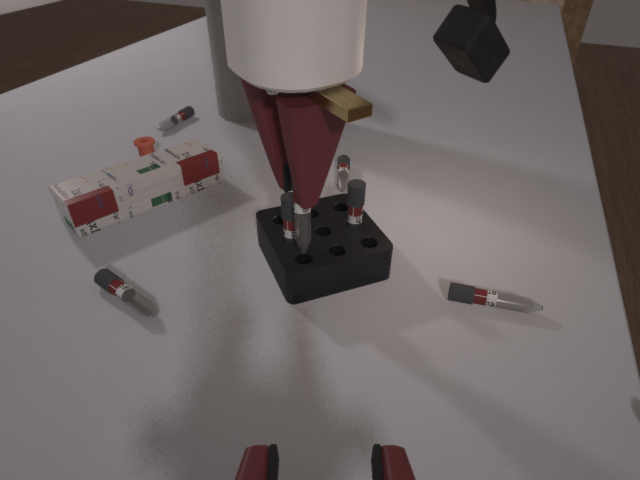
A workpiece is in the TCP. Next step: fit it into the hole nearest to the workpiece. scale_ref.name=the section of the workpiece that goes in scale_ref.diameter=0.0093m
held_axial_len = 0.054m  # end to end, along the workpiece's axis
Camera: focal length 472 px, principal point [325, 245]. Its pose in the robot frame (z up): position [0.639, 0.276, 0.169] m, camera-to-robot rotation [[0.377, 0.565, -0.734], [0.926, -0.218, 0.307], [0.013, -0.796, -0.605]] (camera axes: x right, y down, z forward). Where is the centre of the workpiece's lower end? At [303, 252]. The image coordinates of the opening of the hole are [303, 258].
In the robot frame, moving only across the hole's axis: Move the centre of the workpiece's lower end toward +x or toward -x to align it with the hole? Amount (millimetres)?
0.8 mm +x

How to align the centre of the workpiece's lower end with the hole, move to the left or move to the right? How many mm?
0.2 mm left

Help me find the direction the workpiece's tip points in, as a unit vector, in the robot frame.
[0.19, -0.05, -0.98]

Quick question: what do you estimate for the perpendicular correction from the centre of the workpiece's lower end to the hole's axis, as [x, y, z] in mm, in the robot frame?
[0.8, -0.5, 0.0]

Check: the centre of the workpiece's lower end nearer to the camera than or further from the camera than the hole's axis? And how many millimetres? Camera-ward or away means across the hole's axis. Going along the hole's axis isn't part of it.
0.9 mm further

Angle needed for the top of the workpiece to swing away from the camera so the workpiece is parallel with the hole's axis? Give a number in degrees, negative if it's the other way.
-11

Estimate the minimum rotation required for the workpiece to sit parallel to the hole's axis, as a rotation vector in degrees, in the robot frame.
[3, 11, 0]
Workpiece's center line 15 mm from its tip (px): [302, 229]
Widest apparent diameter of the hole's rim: 18 px
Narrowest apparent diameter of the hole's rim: 11 px
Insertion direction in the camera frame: [-0.01, 0.80, 0.61]
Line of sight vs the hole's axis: 51°
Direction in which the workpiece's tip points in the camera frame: [0.01, 0.90, 0.44]
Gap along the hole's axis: 3.5 mm
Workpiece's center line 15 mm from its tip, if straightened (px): [303, 231]
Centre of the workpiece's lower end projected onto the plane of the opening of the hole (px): [303, 257]
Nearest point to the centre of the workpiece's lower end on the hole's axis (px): [303, 253]
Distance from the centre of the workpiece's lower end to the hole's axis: 0.9 mm
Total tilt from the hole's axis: 11°
